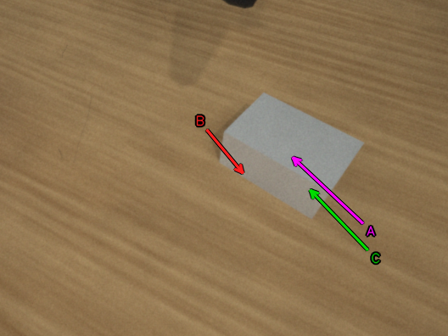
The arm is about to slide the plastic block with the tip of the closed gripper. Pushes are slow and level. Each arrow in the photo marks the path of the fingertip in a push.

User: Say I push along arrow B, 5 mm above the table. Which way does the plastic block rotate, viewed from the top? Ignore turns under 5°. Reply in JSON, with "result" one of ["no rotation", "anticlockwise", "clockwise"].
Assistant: {"result": "anticlockwise"}
